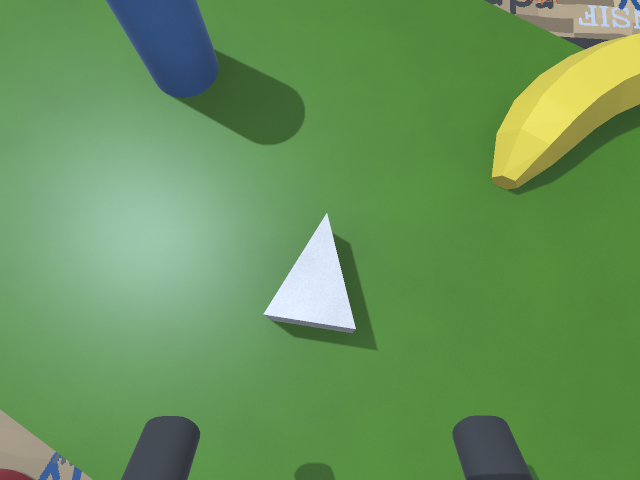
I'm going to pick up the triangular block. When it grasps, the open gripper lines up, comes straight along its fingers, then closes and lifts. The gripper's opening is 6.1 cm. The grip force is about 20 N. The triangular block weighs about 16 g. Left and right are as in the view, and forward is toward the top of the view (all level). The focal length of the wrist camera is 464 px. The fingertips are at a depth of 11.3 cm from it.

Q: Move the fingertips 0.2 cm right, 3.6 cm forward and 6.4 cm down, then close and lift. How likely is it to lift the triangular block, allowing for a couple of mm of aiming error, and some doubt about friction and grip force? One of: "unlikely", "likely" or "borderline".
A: likely

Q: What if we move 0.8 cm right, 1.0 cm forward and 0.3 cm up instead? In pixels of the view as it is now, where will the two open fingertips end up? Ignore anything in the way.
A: (232, 386) and (483, 385)

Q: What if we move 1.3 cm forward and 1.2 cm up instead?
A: (191, 374) and (460, 373)

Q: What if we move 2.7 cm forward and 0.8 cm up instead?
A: (200, 314) and (451, 313)
